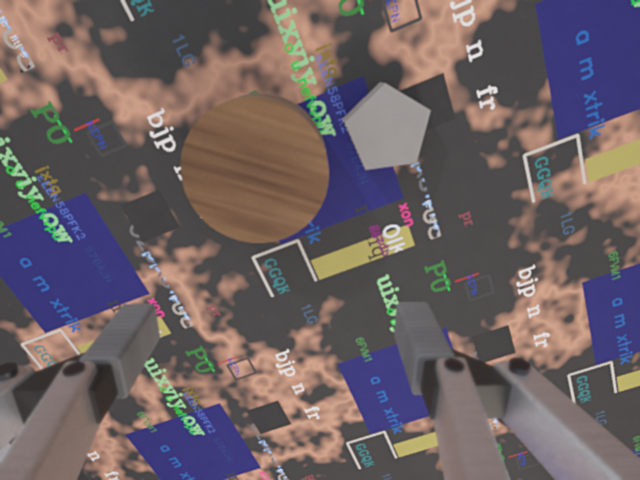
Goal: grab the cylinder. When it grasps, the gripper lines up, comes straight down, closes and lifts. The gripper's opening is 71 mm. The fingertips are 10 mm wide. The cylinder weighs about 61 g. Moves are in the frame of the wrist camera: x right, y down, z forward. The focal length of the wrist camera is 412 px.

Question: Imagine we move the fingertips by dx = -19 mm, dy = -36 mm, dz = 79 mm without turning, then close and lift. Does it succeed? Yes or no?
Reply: No

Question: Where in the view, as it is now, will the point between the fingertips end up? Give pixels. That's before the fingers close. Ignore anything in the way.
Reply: [255, 216]

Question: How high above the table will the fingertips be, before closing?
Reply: 13 mm
